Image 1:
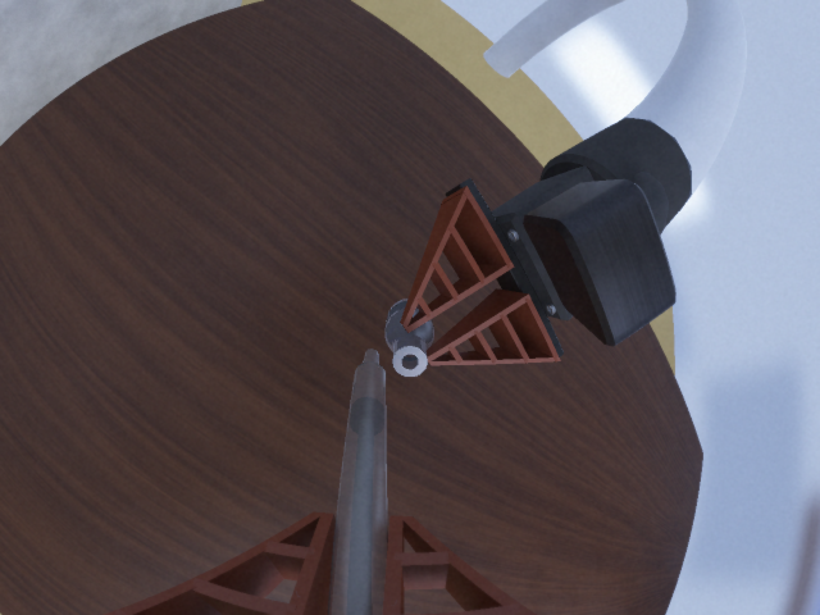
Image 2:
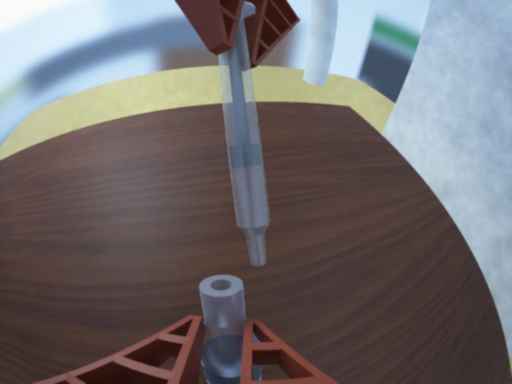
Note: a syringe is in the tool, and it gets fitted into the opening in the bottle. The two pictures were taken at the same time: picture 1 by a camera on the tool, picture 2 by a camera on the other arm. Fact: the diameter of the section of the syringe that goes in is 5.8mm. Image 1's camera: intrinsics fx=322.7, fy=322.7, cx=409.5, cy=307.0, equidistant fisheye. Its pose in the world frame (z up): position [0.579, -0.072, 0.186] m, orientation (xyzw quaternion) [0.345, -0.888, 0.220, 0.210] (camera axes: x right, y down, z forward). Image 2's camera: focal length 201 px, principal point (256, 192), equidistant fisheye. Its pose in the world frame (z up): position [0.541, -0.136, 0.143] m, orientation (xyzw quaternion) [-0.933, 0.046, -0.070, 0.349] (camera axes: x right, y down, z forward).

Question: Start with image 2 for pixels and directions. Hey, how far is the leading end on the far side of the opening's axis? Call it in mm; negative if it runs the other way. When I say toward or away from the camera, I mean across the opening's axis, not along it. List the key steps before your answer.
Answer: Image 2: leading end at (258, 263), opening at (221, 284)
Image 1: leading end at (371, 354), opening at (410, 361)
Let g be the gap along the axis, d the offset away from image 2's camera, and s the offset to the right in image 2
s ≈ 11.8 mm
In image 2 it looks 5.8 mm out along the axis: 0.86 g + 0.5 d - 0.06 s = 5.8
In image 1 it looks -13.4 mm across the axis (right is positive): -0.79 d - 0.61 s = -13.4
Solving: g = 3.0 mm, d = 7.9 mm
So: +7.9
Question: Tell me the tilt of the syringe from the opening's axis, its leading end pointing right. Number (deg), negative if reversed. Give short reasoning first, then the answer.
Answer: Leading end at (258, 263)
50 mm back along its center line: (239, 104)
If it were straight, that would be at (255, 103)
The difference has a component of 15.8 px left
At about 3.27 px/mm, that's 15.8 / 3.27 = 4.8 mm
Its tail end leans asin(4.8 / 50) = 6° that way, so its leading end points right
So: +6
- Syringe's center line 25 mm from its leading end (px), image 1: (368, 397)
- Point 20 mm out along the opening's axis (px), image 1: (410, 390)
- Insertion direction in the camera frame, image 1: [-0.01, -0.29, 0.96]
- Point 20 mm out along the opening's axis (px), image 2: (215, 217)
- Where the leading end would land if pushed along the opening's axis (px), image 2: (259, 270)
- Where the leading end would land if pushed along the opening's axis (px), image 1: (372, 351)
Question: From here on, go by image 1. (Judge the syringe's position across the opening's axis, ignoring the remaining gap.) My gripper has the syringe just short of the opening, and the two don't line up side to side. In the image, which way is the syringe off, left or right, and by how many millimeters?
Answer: Left, 13.9 mm
